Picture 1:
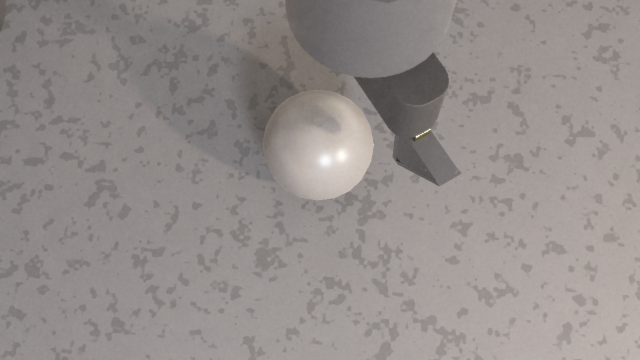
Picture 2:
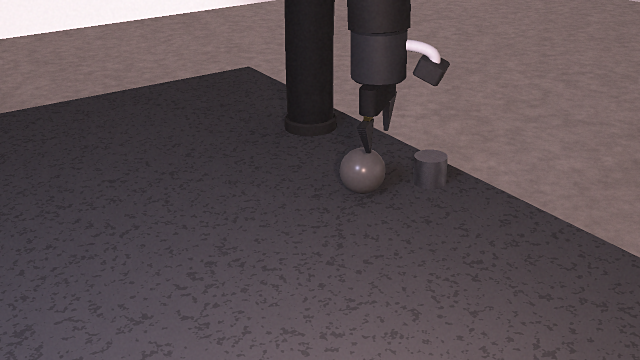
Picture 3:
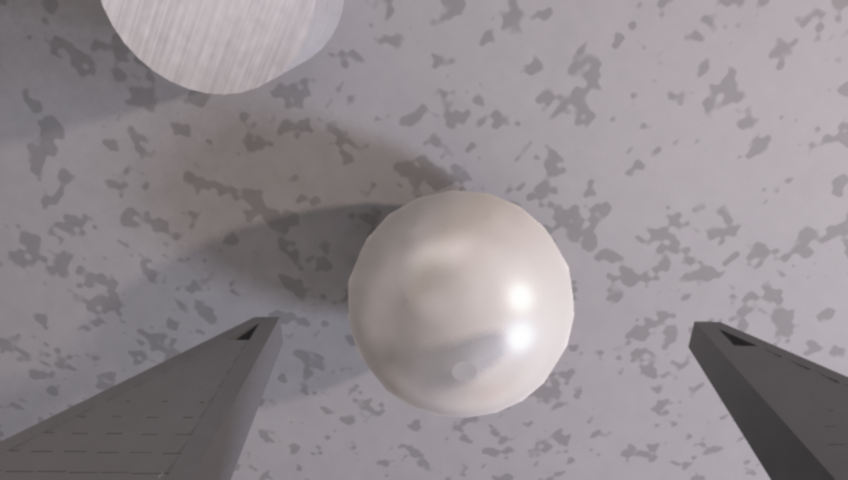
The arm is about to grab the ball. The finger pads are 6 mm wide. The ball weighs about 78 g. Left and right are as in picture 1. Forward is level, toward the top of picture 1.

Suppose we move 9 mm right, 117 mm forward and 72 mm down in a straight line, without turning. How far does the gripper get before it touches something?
About 108 mm
